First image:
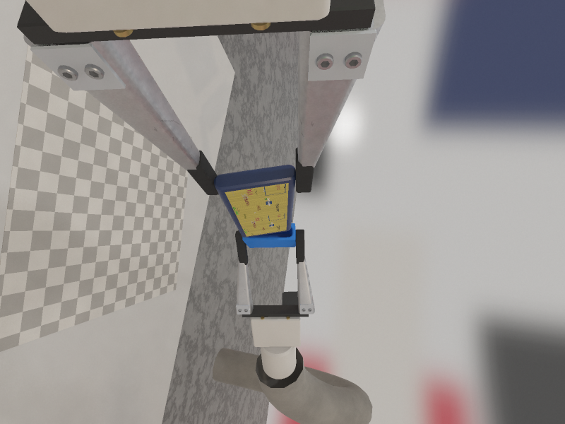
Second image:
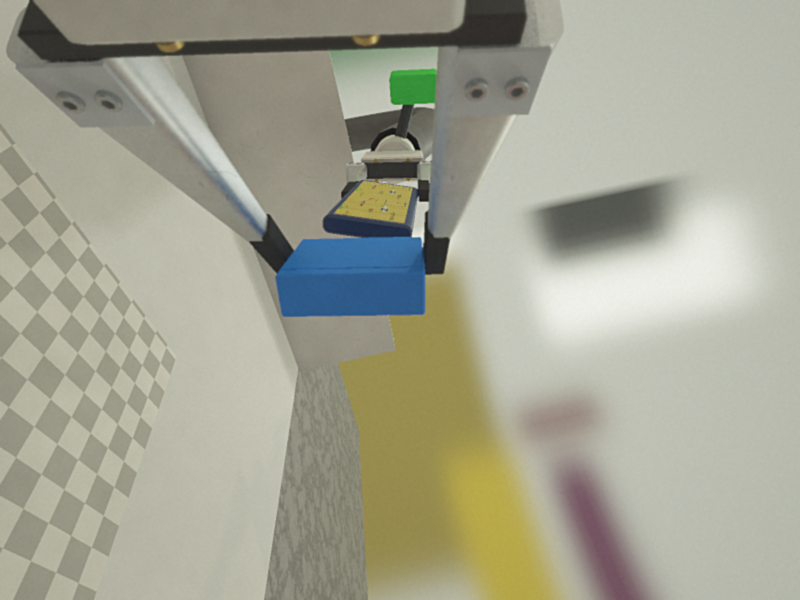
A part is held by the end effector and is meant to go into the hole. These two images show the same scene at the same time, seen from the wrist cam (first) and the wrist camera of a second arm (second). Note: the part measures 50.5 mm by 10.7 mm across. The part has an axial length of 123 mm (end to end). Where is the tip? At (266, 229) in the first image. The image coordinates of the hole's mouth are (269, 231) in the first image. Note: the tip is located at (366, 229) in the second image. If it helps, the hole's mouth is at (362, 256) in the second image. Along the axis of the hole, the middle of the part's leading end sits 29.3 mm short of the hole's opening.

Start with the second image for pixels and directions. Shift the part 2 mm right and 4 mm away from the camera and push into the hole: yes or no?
No. Swing the part's rear end 3 degrees left, pivoting on its tip. Twist it 9 degrees clockwise, as seen from its rear end. Then make that move, and slide it straight in.

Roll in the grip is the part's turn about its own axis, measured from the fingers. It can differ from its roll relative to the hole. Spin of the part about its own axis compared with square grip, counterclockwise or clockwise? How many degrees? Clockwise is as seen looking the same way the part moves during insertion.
Counterclockwise, 9 degrees
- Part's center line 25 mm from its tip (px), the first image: (264, 222)
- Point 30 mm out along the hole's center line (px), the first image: (266, 225)
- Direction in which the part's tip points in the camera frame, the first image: [0.00, 0.32, 0.95]
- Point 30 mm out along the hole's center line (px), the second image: (368, 237)
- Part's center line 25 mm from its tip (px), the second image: (372, 218)
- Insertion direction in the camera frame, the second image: [-0.02, 0.44, -0.90]
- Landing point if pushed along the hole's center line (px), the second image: (361, 247)
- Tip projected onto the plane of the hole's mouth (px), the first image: (268, 235)
